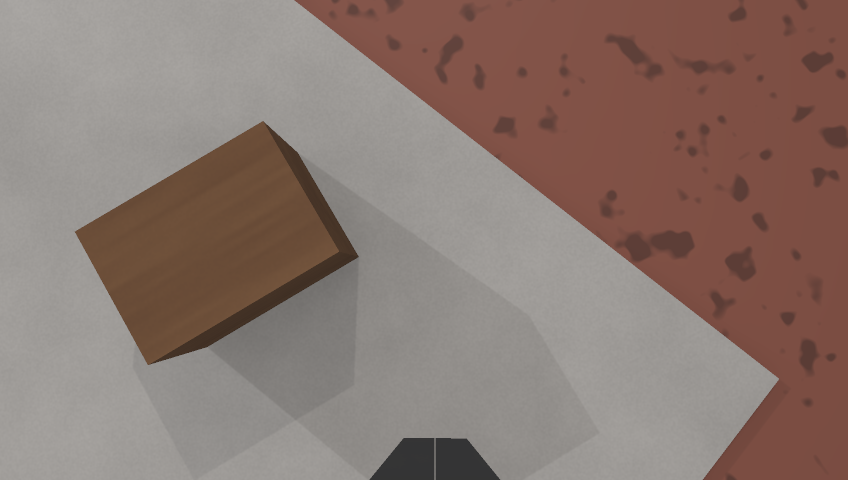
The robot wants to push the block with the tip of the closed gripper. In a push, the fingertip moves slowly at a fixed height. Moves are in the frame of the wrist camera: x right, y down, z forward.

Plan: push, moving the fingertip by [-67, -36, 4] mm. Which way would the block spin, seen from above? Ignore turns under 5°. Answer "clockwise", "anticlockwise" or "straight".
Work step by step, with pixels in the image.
The push goes from [435, 464] to [144, 302].
In the image, it goes mostly left.
The center of mass is at [232, 245].
The push's line passes below the center of mass.
Pushing left, below the center of mass, turns it clockwise.
Answer: clockwise

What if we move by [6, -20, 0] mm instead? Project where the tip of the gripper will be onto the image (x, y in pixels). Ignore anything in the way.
[461, 373]
